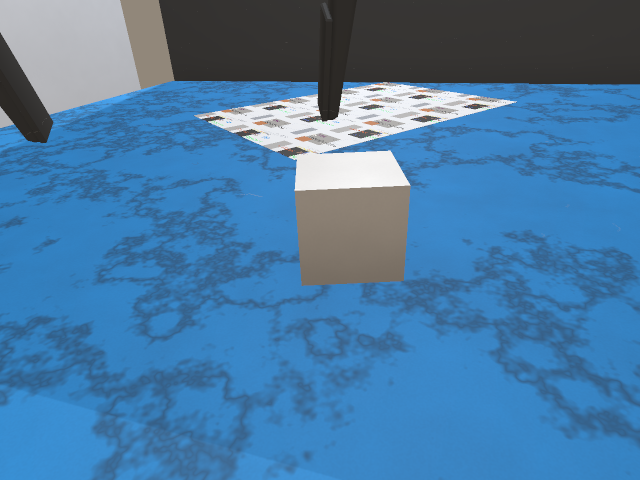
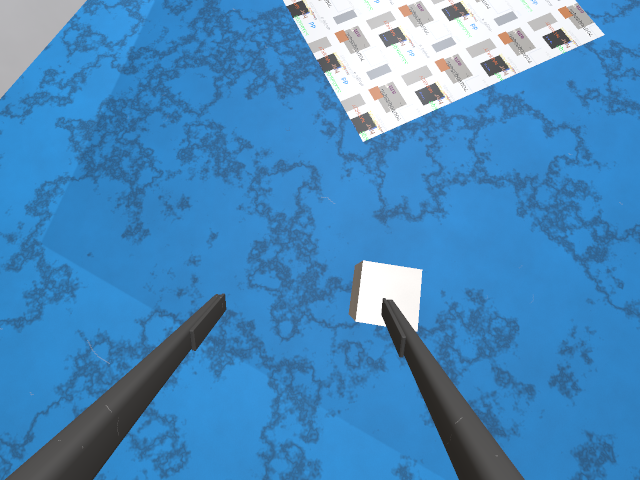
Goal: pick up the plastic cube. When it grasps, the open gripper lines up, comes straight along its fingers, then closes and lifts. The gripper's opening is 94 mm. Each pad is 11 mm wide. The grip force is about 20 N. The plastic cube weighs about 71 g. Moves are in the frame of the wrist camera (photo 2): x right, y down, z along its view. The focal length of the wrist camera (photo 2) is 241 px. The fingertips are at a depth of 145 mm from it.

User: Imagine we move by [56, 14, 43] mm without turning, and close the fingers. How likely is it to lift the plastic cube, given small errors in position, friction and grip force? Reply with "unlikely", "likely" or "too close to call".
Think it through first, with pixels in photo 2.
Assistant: Open fingertips: [318, 305] and [439, 309]
Their height above the table: 22 mm
Way in: clear.
The fingers overlap it by 24 mm from their tips.
Width at the pads: 44 mm
Once gripped, the pads press on it head-on.
Weight: about 71 g
Center of mass: [381, 294]
The pads can hold that.
Answer: likely
